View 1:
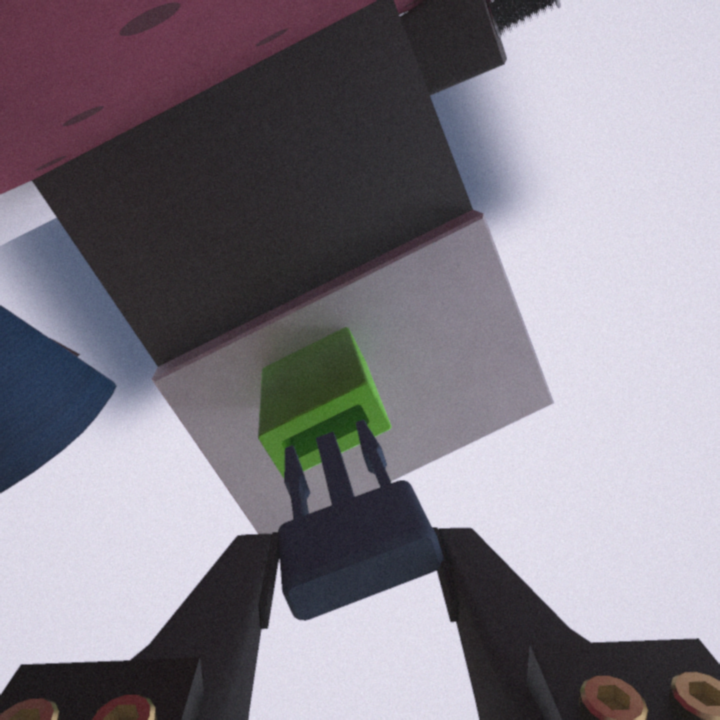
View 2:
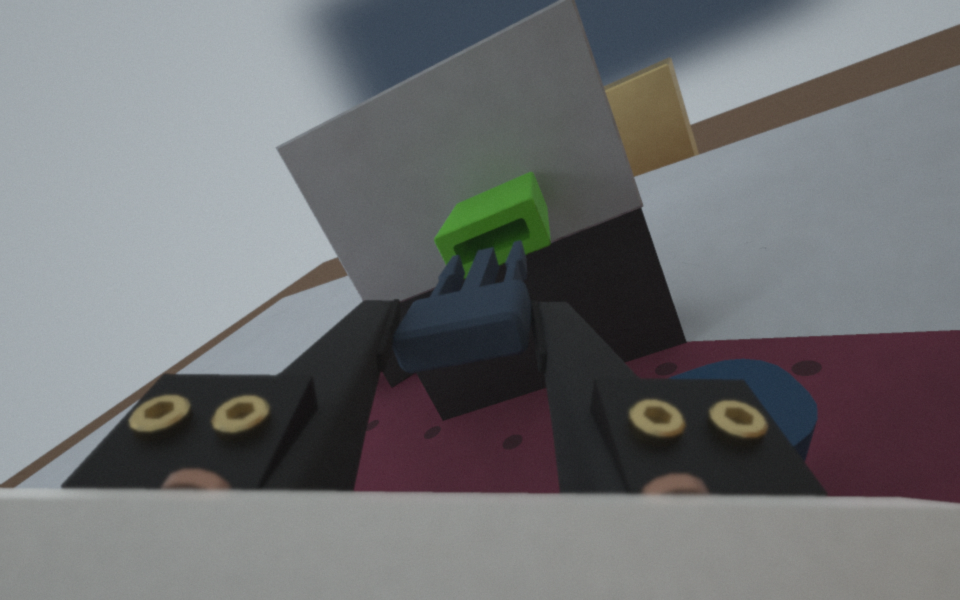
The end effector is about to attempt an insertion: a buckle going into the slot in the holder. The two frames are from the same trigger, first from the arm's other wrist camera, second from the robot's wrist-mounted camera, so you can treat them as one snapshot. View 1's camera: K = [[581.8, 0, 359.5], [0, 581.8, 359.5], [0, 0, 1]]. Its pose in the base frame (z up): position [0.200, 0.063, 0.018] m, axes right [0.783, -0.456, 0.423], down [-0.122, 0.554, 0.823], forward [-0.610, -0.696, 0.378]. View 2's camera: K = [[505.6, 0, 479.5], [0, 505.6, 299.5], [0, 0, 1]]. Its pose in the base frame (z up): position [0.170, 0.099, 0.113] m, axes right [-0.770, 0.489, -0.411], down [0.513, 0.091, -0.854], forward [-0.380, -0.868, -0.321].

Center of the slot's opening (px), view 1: (325, 432)
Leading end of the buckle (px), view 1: (328, 444)
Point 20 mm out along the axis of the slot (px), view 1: (333, 478)
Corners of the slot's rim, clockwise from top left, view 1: (279, 442), (360, 402), (370, 423), (291, 461)
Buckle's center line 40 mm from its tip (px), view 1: (359, 558)
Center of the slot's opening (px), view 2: (491, 241)
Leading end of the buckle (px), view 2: (489, 258)
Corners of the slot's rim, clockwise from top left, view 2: (452, 246), (523, 216), (532, 237), (461, 265)
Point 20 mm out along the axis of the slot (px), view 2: (485, 266)
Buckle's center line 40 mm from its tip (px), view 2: (461, 333)
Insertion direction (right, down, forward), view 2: [0.10, -0.39, 0.91]
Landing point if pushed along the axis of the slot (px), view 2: (491, 248)
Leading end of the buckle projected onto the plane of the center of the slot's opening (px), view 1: (325, 425)

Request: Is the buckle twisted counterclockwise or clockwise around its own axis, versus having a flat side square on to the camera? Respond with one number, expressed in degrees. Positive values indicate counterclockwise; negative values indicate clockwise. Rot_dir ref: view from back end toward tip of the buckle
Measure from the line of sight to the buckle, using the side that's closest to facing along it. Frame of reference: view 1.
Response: 4

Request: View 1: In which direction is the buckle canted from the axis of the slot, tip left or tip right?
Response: Left

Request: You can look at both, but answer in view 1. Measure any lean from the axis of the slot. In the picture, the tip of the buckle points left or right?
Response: left

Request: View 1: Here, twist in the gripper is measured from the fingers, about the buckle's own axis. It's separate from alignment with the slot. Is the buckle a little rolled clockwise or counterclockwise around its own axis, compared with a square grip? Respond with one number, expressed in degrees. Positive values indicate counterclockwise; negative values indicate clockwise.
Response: 17

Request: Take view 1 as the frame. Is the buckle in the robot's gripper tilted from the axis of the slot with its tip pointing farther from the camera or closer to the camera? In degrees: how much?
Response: Farther, 2°

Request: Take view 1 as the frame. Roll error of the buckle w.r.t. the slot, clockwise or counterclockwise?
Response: Clockwise

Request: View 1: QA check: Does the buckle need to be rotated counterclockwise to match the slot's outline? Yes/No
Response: Yes

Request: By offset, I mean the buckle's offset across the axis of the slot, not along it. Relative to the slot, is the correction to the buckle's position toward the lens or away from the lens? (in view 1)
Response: Away from the lens

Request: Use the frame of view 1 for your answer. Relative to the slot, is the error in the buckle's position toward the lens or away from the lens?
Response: Toward the lens
